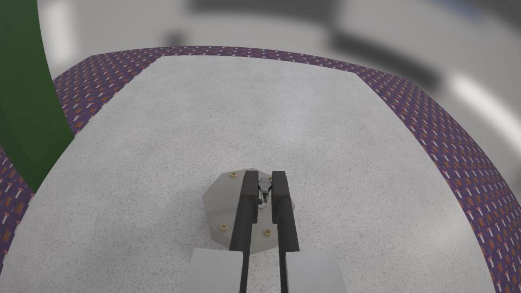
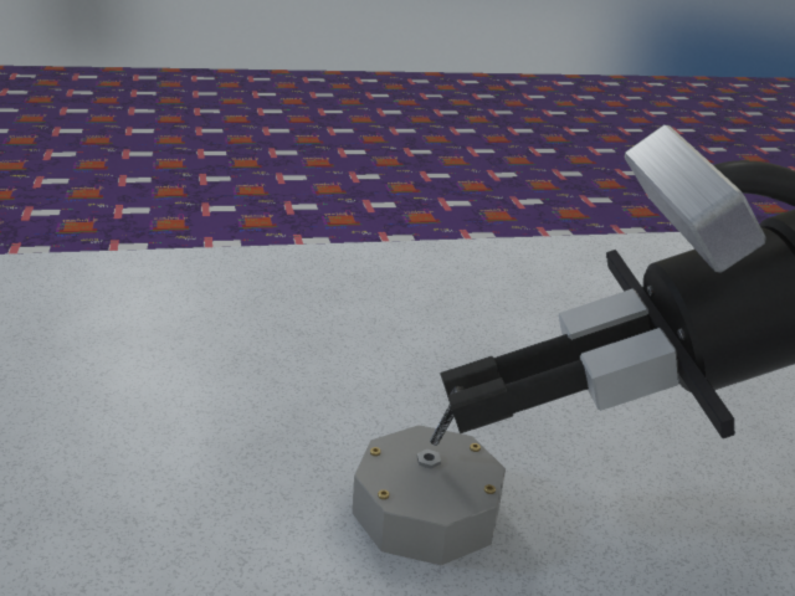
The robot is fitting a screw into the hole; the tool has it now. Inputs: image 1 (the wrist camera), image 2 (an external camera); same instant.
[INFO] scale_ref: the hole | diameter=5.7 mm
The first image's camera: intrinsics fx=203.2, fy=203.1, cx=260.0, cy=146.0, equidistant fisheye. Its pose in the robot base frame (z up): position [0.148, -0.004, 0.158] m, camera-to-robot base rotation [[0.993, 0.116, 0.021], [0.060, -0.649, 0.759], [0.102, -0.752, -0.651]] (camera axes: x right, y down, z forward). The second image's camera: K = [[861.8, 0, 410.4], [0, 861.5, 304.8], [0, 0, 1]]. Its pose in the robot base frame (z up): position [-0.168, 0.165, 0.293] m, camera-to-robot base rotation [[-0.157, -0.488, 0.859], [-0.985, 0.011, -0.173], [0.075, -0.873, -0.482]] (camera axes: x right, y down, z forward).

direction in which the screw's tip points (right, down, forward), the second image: [-0.38, 0.78, 0.49]
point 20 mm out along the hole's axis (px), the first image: [262, 186]
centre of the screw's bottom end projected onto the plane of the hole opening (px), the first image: [263, 204]
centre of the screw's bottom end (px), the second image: [433, 442]
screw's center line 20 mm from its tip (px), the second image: [450, 412]
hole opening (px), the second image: [429, 457]
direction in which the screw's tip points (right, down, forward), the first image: [0.02, 0.53, 0.85]
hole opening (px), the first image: [259, 201]
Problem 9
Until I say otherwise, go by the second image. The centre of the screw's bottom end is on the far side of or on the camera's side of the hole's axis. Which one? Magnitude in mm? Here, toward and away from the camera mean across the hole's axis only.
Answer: far side, 4.1 mm
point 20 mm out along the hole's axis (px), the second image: [432, 424]
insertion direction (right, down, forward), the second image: [-0.07, 0.87, 0.48]
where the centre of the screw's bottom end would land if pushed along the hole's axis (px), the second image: [432, 452]
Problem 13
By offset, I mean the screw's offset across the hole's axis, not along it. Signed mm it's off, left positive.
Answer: -1.5 mm
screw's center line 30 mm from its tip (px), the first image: [265, 186]
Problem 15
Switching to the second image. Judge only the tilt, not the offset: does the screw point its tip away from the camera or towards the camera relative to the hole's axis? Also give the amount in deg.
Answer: away, 1 deg
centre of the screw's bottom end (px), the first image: [264, 200]
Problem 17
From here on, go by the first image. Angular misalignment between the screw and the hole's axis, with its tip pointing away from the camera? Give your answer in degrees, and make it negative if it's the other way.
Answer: 18
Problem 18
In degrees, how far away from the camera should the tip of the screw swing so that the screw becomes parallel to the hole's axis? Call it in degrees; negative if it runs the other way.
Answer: -18
